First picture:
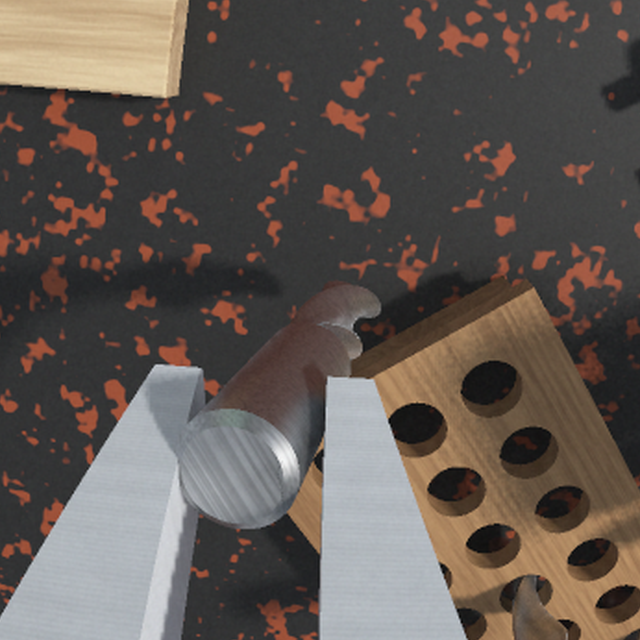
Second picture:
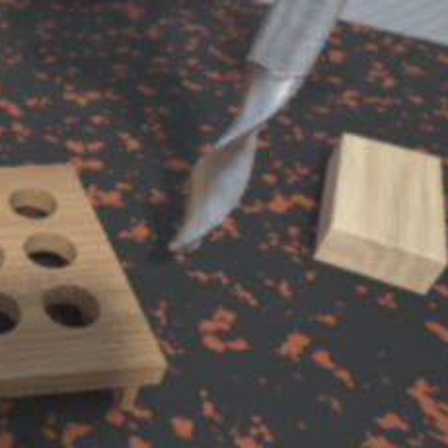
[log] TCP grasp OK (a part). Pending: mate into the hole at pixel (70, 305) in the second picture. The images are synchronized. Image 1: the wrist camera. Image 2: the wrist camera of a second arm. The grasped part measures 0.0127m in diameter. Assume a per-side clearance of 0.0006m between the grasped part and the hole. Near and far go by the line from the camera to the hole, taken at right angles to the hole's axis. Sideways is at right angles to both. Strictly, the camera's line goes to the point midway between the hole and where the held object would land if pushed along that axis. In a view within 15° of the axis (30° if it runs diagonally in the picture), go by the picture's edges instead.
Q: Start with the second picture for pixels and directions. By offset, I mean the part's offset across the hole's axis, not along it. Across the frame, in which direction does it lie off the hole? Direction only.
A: right
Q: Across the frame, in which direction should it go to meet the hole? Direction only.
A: left
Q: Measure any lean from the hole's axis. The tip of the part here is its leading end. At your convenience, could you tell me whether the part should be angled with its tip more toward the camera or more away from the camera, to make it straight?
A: Away
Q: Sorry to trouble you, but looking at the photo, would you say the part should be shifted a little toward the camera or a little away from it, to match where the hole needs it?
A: toward
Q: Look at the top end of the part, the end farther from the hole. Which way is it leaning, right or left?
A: Right
